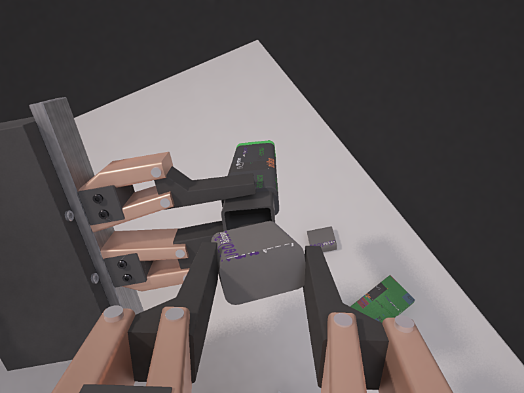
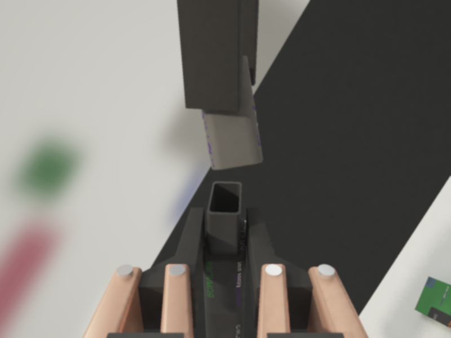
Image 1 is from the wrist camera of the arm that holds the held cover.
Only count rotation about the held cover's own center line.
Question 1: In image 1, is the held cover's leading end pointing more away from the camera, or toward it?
Away

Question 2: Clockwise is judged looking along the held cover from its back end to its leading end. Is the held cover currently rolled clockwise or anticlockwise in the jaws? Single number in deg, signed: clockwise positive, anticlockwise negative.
-12

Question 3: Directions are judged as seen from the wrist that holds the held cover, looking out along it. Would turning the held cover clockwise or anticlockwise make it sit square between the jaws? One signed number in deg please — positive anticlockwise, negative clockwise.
-12
